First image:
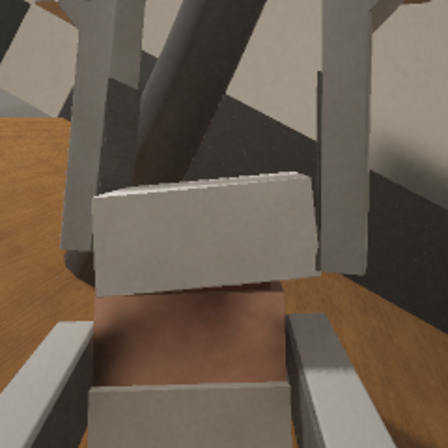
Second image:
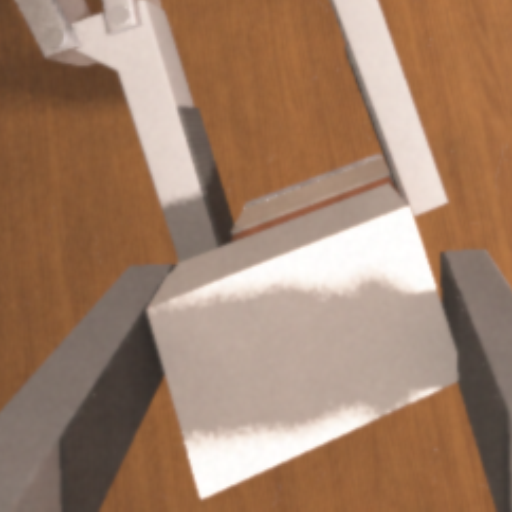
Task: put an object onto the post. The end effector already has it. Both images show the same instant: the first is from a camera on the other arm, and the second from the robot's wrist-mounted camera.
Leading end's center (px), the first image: [213, 269]
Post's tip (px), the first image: [194, 278]
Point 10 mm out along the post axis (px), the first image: [194, 232]
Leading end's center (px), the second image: [307, 294]
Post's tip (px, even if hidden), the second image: [328, 282]
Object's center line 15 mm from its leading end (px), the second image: [309, 332]
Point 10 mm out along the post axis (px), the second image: [328, 305]
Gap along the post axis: 1.9 mm
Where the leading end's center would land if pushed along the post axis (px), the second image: [307, 290]
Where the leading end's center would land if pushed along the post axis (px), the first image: [213, 277]

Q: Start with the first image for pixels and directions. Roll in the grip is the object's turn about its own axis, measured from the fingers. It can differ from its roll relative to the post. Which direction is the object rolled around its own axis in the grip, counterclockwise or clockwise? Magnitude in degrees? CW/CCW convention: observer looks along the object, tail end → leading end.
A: Counterclockwise, 17°

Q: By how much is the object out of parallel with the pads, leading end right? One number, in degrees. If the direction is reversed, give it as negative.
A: 6

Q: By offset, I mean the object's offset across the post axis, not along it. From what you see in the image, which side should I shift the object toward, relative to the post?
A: The left

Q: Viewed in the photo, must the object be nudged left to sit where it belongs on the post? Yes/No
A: Yes

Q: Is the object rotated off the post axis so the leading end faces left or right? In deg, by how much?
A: Right, 4°

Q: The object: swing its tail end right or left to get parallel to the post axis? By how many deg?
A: Right, 4°

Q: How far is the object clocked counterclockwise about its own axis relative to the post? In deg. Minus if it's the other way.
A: -1

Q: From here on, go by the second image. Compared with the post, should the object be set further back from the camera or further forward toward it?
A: Further forward

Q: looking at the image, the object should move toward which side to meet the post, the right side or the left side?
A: the right side

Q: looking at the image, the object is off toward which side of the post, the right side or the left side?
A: the left side
